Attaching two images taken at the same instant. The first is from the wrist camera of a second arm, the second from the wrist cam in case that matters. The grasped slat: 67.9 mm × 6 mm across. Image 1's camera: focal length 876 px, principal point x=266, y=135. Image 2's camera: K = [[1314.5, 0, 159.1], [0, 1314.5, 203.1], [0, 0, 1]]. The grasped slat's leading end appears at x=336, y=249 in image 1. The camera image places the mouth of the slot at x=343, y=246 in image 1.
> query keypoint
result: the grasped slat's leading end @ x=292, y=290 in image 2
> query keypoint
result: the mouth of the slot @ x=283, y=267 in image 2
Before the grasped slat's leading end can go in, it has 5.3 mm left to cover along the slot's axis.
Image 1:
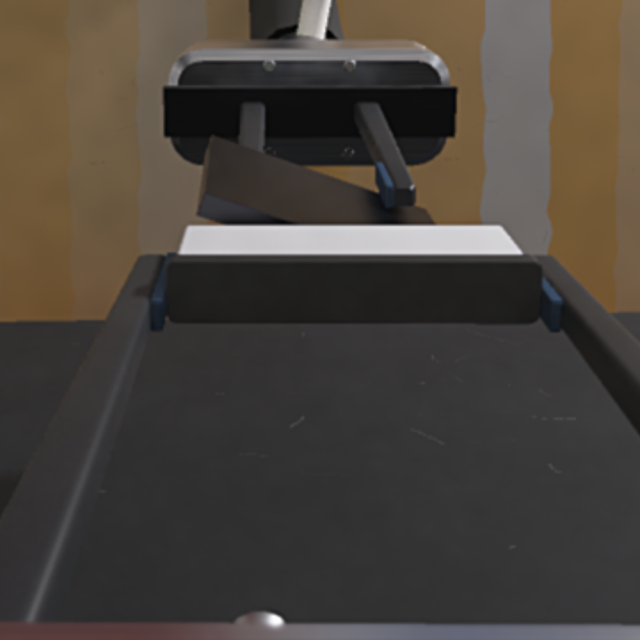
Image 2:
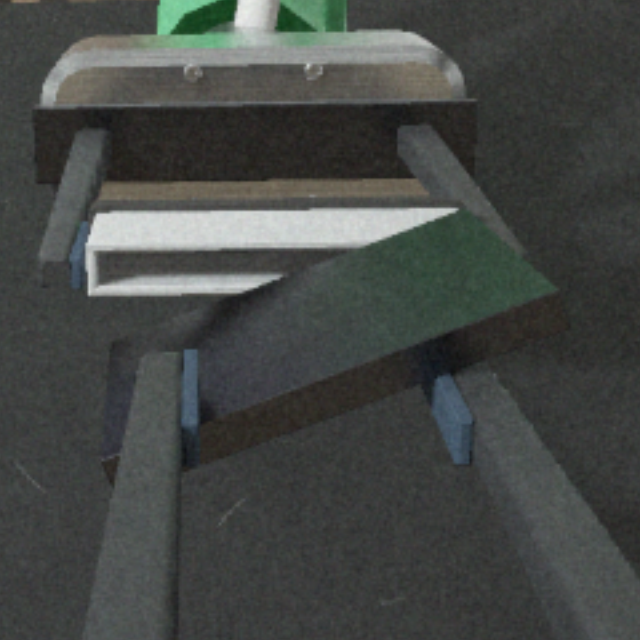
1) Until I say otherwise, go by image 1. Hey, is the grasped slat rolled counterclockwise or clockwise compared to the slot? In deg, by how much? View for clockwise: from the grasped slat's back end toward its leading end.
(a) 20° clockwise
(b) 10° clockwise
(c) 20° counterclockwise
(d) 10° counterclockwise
c
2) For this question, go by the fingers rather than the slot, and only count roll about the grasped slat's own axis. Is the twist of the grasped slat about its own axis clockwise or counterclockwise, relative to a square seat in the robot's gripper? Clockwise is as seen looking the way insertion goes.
Counterclockwise
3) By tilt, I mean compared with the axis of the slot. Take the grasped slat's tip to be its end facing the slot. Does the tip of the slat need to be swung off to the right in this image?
No.
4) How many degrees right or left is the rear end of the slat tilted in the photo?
2° left.
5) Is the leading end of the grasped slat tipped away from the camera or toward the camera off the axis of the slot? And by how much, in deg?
Away, 2°
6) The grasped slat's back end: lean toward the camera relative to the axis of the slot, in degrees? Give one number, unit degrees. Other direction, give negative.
2
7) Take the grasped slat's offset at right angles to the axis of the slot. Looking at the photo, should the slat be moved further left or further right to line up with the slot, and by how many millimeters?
Further right, 1.7 mm
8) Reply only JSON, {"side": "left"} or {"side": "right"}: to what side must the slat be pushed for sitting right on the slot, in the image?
{"side": "right"}
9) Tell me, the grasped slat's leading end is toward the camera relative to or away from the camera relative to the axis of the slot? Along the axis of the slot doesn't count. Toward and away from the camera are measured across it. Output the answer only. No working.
Away
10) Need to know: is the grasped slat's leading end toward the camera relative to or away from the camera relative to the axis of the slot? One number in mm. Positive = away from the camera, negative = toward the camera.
2.3
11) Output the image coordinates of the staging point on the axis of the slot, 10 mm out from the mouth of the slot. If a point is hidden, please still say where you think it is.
x=340, y=232
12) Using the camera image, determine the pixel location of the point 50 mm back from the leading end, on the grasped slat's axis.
x=318, y=185
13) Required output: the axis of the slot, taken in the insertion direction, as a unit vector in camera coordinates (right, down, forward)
[-0.01, 0.22, -0.98]
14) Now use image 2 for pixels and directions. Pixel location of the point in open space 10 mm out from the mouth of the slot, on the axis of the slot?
x=287, y=284
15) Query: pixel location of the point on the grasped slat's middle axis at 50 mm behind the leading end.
x=329, y=385
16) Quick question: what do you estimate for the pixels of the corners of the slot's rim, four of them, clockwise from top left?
x=97, y=253, x=471, y=248, x=470, y=282, x=98, y=286
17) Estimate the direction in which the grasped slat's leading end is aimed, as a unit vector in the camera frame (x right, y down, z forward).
[-0.01, -0.21, 0.98]
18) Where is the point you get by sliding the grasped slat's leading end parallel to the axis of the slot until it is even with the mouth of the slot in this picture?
x=290, y=281
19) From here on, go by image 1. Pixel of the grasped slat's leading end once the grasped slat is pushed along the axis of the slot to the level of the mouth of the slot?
x=337, y=257
